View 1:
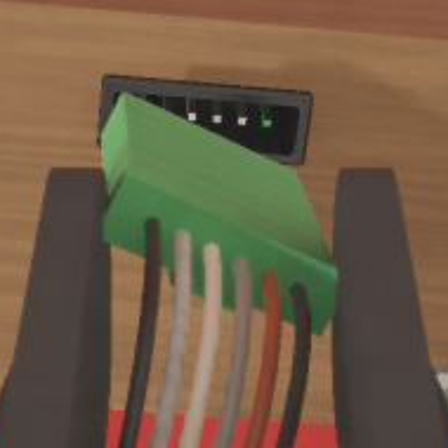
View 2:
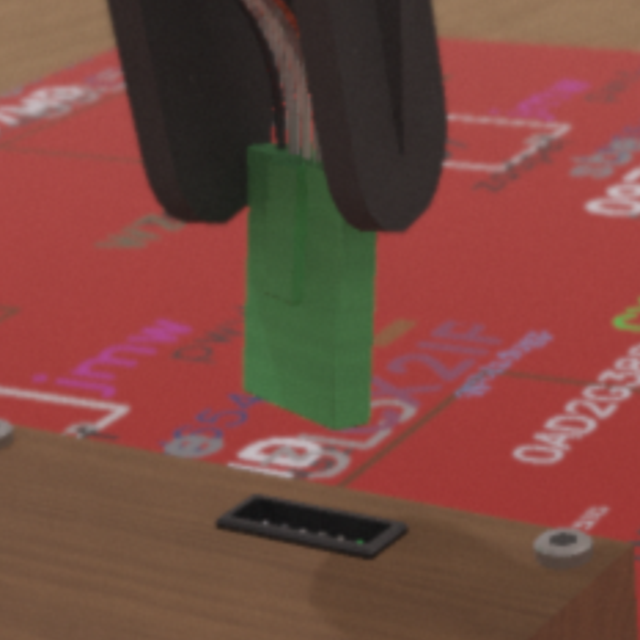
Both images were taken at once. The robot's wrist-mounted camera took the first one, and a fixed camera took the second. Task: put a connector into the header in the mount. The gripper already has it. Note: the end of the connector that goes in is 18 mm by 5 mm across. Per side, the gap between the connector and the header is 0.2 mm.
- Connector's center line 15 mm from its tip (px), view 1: (212, 206)
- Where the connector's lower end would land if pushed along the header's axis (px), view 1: (196, 103)

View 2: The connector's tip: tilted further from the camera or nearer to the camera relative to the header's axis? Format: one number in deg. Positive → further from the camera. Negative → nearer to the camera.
-6

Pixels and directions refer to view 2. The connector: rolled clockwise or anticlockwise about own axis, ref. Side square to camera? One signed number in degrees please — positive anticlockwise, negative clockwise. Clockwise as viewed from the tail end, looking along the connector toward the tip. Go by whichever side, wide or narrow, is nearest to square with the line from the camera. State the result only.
34
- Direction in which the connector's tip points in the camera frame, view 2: [-0.05, 0.99, 0.15]

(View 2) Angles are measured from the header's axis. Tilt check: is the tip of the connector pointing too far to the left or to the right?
left

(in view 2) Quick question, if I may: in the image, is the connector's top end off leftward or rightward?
It is off 7° rightward.

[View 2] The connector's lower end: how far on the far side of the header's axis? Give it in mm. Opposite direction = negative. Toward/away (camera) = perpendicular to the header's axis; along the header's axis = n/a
2.4
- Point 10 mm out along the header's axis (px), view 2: (303, 435)
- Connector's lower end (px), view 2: (304, 407)
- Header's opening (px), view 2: (310, 520)
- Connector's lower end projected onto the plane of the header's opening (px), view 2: (313, 510)
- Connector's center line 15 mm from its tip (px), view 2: (309, 273)
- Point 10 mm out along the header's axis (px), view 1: (208, 167)
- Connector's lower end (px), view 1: (199, 155)
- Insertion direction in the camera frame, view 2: [0.05, 0.96, 0.27]

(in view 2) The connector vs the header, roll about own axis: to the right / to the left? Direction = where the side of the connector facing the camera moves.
Left

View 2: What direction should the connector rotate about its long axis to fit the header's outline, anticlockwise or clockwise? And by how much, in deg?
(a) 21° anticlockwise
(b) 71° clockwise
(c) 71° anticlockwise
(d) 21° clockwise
a
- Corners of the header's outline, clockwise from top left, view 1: (114, 91), (300, 107), (293, 156), (110, 140)

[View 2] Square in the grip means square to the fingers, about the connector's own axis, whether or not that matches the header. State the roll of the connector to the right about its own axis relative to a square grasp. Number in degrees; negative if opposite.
-27
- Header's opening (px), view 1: (205, 124)
